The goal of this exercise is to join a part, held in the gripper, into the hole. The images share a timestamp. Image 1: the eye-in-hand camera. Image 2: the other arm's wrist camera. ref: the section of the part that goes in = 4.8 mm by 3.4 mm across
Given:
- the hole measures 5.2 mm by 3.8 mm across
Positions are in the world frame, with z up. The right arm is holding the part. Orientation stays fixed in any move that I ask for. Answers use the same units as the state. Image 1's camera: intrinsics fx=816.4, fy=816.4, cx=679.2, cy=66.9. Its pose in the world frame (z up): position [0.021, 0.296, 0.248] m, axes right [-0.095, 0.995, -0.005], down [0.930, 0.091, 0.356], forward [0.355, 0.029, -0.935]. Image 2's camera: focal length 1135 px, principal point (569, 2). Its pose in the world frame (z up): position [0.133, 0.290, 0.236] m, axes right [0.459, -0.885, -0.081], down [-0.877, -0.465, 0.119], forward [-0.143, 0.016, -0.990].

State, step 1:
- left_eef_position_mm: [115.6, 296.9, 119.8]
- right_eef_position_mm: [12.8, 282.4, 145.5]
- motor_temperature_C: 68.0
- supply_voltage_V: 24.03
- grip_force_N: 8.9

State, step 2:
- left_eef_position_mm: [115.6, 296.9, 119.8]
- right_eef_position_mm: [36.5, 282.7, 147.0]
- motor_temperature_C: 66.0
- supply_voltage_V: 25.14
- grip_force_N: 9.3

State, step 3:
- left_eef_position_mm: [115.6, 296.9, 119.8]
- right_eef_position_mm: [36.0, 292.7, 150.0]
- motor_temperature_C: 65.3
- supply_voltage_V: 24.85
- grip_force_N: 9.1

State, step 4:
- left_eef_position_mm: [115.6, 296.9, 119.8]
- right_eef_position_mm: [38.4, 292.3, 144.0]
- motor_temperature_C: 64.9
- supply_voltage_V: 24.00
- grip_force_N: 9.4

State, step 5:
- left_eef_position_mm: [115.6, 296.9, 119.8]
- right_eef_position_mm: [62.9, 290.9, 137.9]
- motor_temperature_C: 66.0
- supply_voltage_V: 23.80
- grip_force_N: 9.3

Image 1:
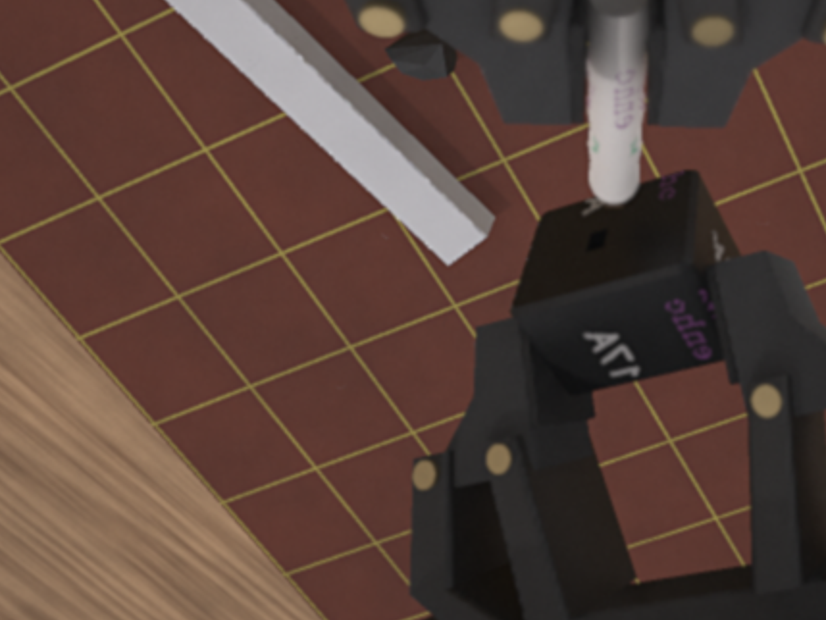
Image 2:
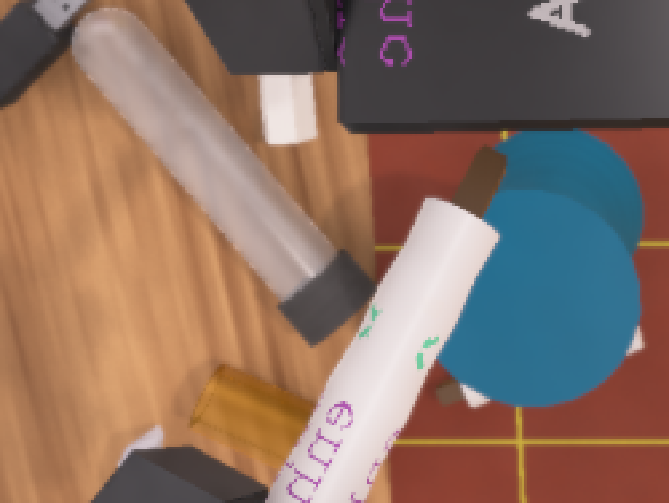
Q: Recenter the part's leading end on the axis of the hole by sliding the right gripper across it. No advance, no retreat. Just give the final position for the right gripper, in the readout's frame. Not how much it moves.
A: [65.9, 286.6, 142.3]
